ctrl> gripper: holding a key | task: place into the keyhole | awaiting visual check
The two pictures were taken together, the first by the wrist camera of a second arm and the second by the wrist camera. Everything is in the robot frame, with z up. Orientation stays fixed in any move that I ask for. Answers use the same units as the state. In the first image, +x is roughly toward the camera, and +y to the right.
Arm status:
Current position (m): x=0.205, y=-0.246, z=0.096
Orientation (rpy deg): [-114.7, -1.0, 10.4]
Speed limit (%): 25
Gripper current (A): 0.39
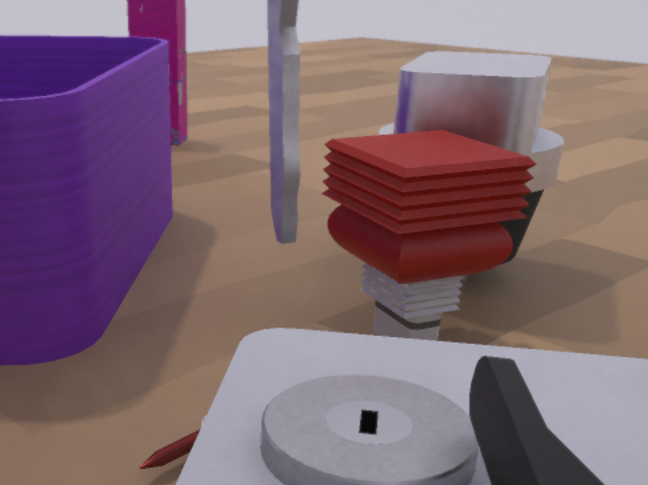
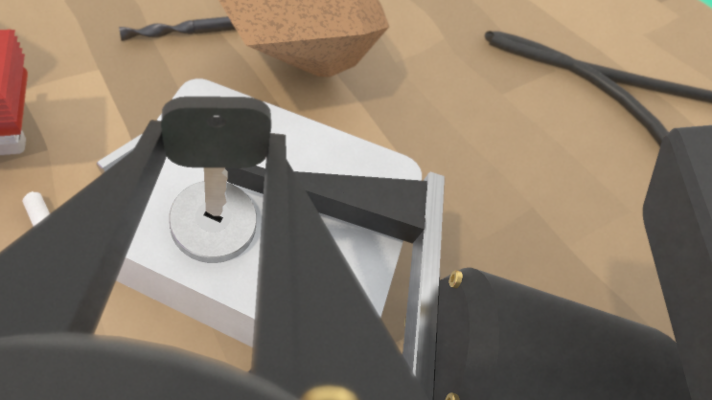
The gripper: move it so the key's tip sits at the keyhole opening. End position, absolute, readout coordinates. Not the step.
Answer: x=0.200, y=-0.233, z=0.068
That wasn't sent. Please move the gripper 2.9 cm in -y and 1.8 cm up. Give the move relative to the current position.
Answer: x=0.000, y=-0.029, z=0.018
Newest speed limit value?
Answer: 25%
